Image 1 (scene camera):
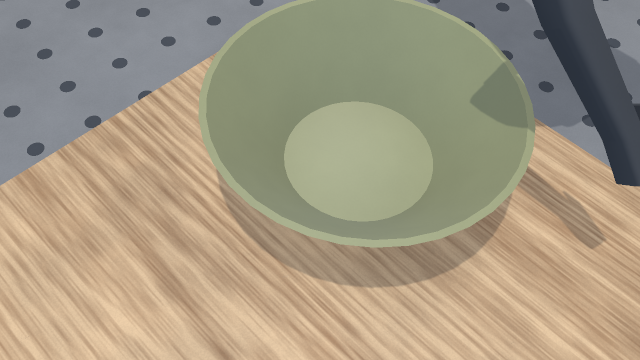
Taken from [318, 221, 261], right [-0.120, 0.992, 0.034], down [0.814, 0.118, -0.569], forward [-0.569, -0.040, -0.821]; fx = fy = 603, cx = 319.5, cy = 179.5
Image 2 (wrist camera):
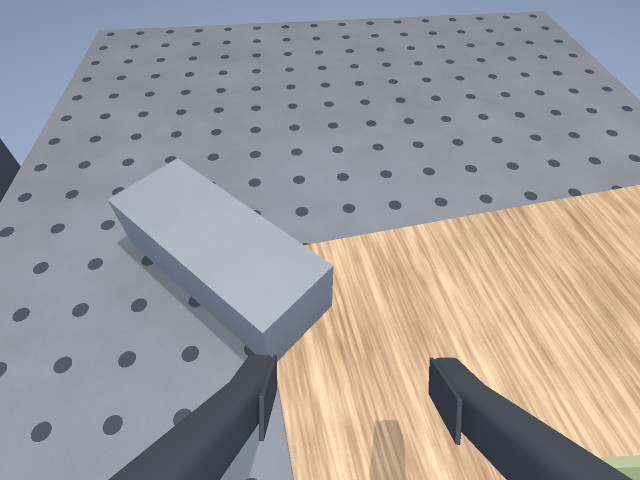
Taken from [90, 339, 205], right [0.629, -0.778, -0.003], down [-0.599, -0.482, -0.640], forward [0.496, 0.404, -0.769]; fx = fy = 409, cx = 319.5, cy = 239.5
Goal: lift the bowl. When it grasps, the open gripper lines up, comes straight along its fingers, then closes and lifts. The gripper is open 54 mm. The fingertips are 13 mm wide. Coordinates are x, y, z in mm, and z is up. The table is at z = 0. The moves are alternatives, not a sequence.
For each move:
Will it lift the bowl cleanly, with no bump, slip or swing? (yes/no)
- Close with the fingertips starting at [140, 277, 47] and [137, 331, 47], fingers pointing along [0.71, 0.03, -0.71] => no
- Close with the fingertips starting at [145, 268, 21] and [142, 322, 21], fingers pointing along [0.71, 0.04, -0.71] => no
